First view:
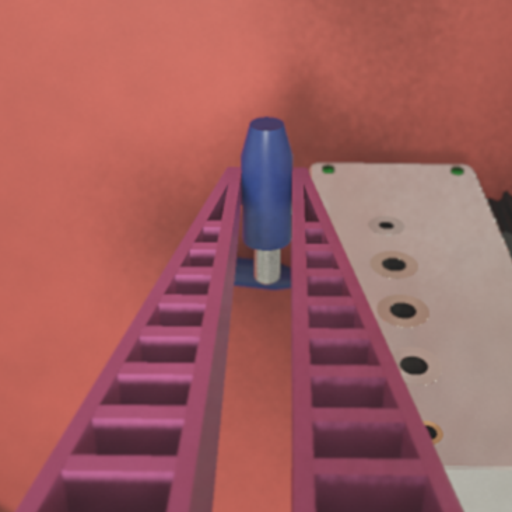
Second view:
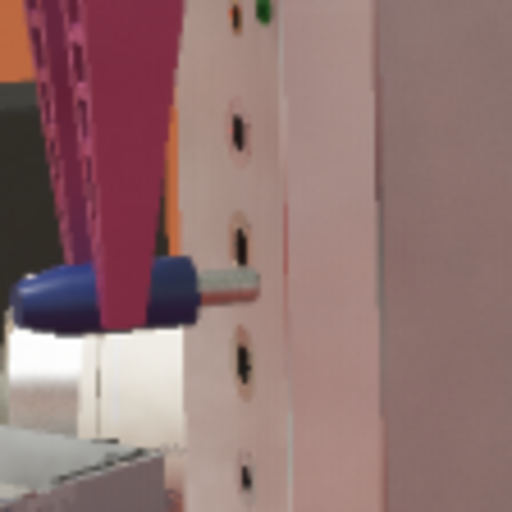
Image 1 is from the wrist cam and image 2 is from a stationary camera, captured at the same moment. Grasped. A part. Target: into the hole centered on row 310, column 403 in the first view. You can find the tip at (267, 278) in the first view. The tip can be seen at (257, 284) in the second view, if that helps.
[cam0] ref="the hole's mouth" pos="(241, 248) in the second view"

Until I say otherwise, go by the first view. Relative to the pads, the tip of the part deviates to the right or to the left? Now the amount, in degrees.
0°
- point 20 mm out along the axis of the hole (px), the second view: (121, 259)
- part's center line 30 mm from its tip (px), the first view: (266, 158)
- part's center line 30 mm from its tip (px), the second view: (67, 302)
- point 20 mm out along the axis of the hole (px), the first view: (410, 236)

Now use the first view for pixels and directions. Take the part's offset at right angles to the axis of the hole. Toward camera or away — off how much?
2.9 mm toward the camera.

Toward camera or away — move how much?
2.9 mm away from the camera.
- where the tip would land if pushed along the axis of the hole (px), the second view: (311, 279)
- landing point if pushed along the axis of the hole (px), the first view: (267, 310)
